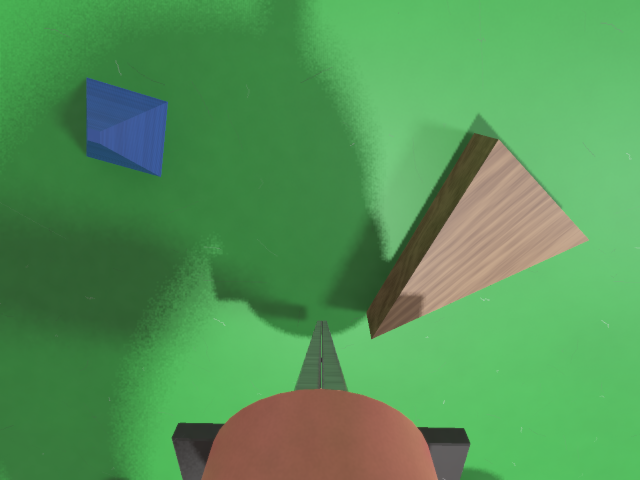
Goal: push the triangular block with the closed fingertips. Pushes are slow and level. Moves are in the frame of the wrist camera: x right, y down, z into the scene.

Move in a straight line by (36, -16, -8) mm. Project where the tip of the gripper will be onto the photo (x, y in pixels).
(396, 297)

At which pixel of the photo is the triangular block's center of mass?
(469, 238)

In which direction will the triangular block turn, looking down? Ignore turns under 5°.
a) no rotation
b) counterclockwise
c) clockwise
b

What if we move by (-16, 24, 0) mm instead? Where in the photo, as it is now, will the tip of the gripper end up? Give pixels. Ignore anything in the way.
(290, 373)

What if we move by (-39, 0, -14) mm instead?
(238, 334)
